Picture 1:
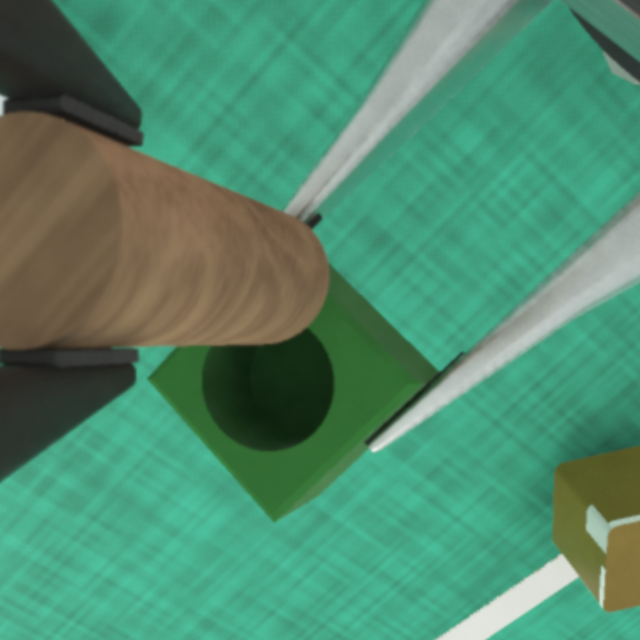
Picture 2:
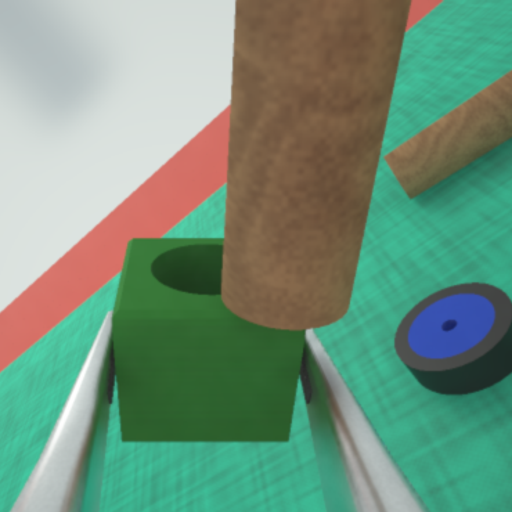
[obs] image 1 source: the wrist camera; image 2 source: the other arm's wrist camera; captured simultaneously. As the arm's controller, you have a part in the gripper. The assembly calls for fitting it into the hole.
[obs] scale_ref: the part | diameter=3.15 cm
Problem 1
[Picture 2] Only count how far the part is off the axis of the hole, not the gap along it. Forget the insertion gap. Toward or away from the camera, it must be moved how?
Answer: Away from the camera

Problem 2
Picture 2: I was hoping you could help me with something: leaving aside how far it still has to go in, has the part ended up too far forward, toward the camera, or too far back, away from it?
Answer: forward

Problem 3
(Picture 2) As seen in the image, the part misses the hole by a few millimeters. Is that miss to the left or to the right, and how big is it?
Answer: To the right, 20.1 mm

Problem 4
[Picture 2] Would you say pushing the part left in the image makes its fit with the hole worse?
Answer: No
